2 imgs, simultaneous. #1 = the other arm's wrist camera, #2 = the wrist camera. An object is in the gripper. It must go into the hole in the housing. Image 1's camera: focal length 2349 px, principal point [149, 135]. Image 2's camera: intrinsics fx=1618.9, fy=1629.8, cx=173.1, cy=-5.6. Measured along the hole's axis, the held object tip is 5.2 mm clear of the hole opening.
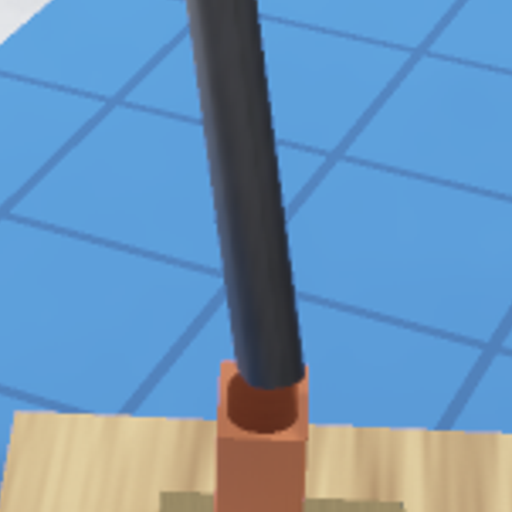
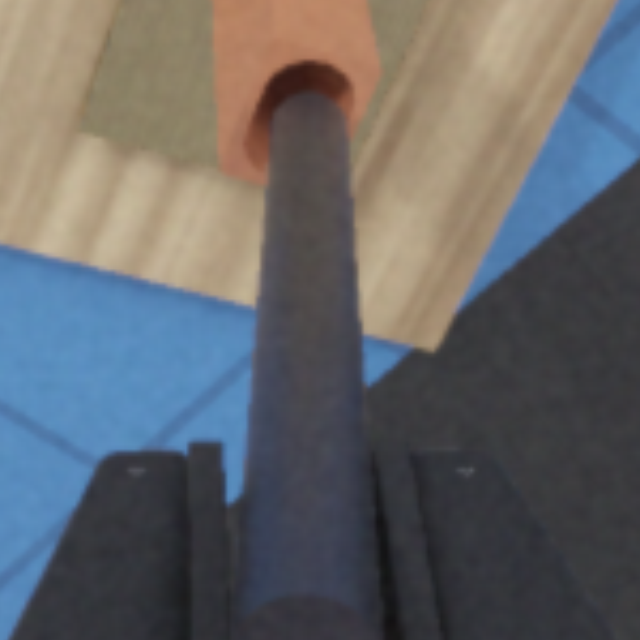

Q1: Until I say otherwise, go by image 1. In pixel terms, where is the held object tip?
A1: [270, 371]
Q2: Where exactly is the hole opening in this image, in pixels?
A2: [263, 399]
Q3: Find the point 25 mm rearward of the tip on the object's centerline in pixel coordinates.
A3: [247, 198]
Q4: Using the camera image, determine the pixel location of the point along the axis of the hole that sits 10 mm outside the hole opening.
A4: [265, 340]
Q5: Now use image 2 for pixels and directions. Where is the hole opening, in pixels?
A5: [298, 121]
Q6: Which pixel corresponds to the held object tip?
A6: [308, 155]
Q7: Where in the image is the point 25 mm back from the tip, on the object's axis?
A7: [307, 248]
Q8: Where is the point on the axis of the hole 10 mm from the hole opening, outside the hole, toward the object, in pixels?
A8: [305, 177]
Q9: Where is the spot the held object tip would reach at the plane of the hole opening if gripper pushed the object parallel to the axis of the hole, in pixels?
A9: [305, 126]
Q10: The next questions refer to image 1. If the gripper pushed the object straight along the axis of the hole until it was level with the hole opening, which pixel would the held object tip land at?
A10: [269, 402]
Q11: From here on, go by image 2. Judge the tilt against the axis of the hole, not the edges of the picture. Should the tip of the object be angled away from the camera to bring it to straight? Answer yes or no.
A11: no
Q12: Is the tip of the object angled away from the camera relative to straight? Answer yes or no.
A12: yes
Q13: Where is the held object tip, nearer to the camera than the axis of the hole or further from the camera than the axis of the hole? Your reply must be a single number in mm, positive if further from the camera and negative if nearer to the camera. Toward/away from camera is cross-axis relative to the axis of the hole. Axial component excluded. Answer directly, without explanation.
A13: 0.8
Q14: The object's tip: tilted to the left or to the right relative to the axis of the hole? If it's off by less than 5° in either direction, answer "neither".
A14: neither
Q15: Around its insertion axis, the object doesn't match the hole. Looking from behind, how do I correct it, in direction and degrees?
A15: Clockwise by 18°
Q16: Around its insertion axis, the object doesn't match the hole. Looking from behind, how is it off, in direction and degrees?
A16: Counter-clockwise by 18°
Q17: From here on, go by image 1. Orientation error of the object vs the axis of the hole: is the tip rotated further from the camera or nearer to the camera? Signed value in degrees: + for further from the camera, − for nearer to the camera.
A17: -14
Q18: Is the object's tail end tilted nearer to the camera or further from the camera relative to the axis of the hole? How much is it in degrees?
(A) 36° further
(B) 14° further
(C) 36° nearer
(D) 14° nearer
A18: B
